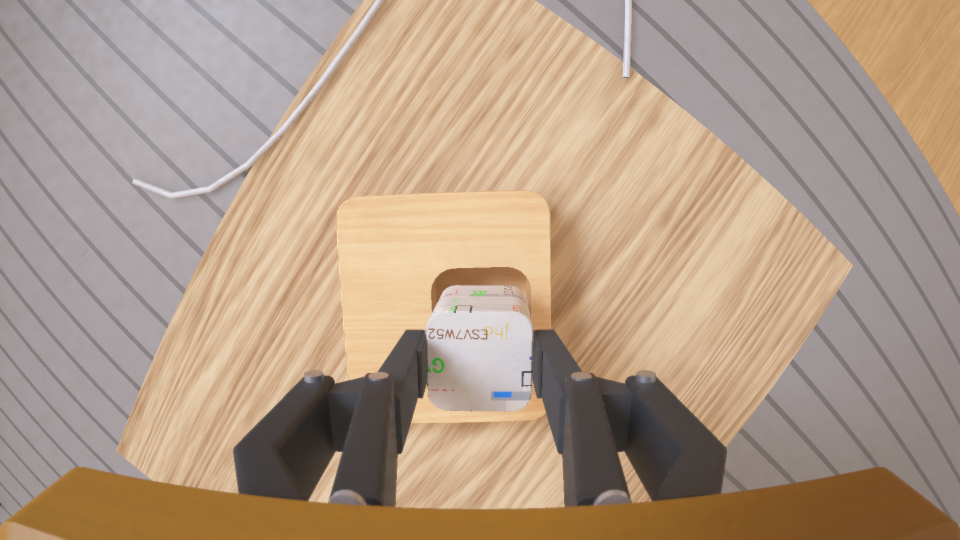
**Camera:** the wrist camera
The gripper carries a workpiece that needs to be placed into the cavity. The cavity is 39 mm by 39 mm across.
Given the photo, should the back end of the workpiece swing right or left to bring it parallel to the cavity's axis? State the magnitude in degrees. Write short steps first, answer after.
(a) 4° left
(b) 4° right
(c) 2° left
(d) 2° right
Leading end at x=483, y=327
30 mm back along its center line: x=480, y=351
If it were straight, that would be at x=483, y=351
The difference has a component of 3.3 px left
At about 3.15 px/mm, that's 3.3 / 3.15 = 1.0 mm
Its back end leans asin(1.0 / 30) = 2° that way, so its leading end points right
Final answer: d
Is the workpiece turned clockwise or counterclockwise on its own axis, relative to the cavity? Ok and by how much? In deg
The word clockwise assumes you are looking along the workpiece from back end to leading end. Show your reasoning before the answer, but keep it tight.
Across its leading end, its midline runs from x=441, y=326 to x=524, y=327
Matched to the cavity, that would run from x=441, y=327 to x=524, y=326
So it's rolled about 2° clockwise
Final answer: 2° clockwise
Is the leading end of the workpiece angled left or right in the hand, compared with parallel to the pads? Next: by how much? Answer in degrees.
2° right
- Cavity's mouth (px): x=481, y=316
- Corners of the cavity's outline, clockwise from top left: x=429, y=269, x=530, y=266, x=531, y=362, x=434, y=364
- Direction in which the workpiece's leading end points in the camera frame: [0.03, -0.16, 0.99]
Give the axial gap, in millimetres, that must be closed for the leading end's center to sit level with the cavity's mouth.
Unclear when looking along the axis: roughly 0 to 17 mm. A look from the side would settle it.
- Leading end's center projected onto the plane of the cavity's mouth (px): x=483, y=319
